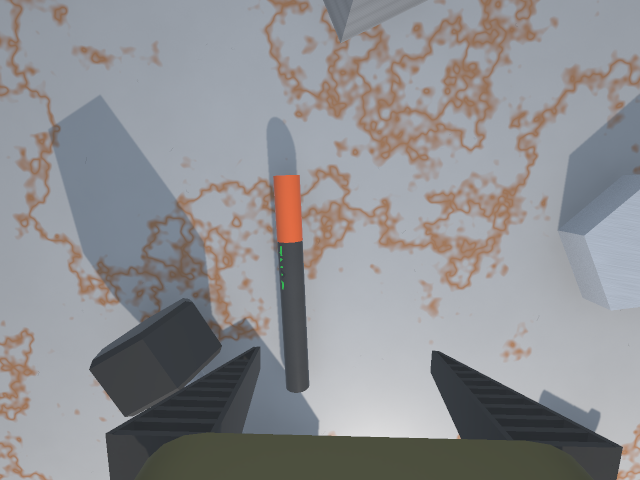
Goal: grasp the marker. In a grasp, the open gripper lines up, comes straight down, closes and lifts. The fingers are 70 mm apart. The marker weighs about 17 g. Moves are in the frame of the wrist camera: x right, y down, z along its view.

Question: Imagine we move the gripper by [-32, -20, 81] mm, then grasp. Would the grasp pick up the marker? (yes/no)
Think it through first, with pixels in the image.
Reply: Open fingertips: [233, 283] and [340, 285]
Their height above the table: 3 mm
Way in: clear.
The fingers overlap it by 13 mm from their tips.
Width at the pads: 16 mm
Once gripped, the pads press on it head-on.
Weight: about 17 g
Center of mass: [292, 285], 0 mm horizontally from the middle of where it's gripped
The pads can hold that.
Answer: yes

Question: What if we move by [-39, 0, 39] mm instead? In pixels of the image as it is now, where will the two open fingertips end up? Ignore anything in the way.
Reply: [199, 331] and [331, 334]

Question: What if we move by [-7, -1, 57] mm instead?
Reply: [266, 320] and [386, 323]
